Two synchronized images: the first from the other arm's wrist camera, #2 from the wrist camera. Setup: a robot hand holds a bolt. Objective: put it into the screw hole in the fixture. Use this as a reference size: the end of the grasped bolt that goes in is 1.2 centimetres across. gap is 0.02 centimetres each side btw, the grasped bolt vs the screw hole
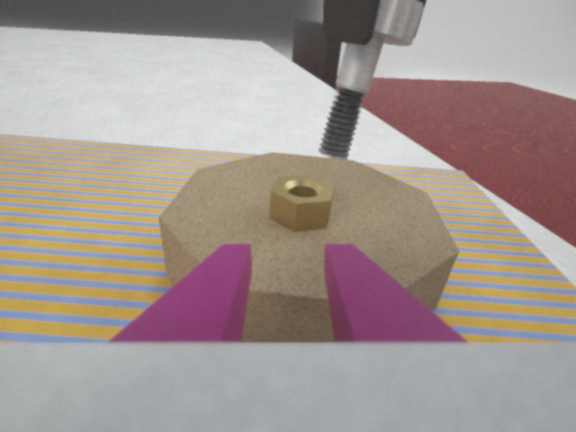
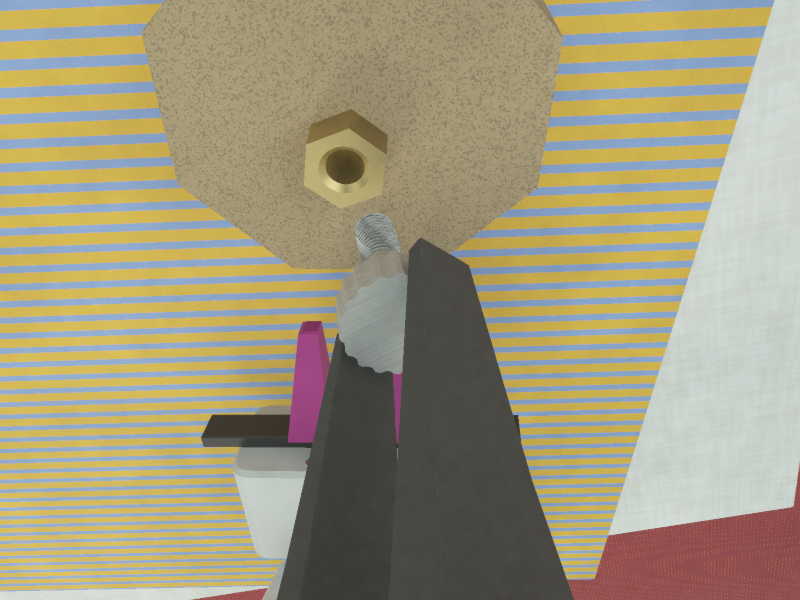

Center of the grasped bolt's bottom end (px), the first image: (332, 155)
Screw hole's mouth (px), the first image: (303, 188)
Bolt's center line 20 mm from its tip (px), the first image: (348, 99)
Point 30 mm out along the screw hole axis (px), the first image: (310, 117)
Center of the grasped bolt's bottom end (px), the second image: (373, 229)
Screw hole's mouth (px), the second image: (344, 170)
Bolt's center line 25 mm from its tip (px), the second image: (384, 270)
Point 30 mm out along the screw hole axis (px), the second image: (337, 224)
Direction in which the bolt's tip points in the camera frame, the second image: [-0.15, -0.53, 0.83]
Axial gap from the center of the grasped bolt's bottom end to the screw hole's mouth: 19.3 mm
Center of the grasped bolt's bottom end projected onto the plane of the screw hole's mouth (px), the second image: (375, 195)
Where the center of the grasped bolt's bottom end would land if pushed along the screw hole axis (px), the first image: (326, 200)
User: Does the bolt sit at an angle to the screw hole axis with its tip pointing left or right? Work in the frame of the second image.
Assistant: Left
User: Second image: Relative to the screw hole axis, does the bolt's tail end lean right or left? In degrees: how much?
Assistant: Right, 8 deg
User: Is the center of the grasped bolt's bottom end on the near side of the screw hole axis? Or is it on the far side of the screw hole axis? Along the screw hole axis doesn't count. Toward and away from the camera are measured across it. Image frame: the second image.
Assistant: Far side
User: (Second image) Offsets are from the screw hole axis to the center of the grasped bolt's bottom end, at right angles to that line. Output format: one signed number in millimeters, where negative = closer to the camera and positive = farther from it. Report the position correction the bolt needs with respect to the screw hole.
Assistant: -7.9
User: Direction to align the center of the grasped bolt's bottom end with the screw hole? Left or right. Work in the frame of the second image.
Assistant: Left
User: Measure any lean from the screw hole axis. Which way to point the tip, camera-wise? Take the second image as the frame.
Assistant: Toward the camera.
